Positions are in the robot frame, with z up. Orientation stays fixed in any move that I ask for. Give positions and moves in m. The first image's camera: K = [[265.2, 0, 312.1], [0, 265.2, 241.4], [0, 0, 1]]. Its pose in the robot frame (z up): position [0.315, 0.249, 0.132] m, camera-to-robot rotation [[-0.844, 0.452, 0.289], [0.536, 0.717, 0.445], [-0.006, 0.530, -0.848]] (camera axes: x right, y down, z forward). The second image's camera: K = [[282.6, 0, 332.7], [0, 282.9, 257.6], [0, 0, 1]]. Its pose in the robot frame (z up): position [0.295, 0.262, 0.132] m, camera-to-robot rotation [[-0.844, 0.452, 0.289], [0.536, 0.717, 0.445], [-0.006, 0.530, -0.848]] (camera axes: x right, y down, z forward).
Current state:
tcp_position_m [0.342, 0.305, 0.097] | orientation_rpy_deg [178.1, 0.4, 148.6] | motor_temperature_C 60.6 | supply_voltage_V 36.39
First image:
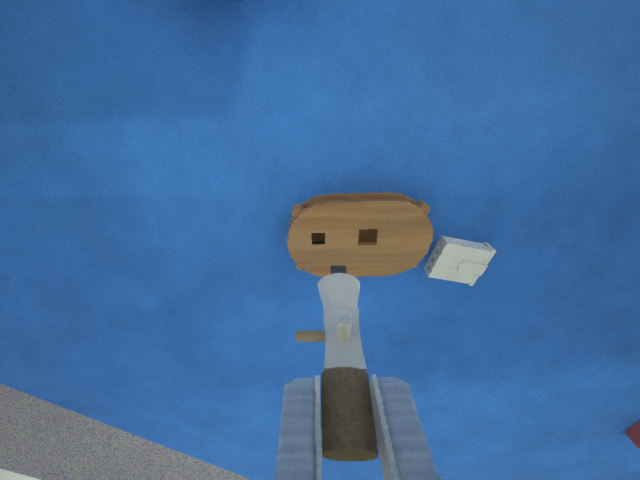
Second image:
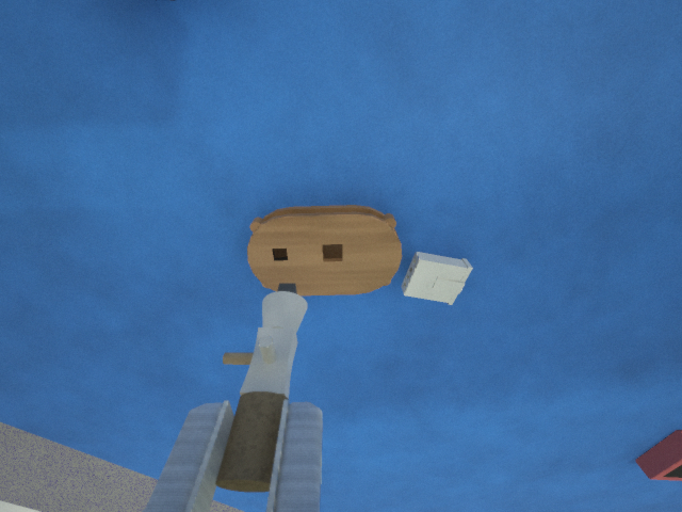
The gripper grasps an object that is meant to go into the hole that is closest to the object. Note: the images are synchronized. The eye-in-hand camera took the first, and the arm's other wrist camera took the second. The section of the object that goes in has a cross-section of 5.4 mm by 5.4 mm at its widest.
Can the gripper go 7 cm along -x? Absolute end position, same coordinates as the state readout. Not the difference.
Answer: [0.272, 0.305, 0.097]
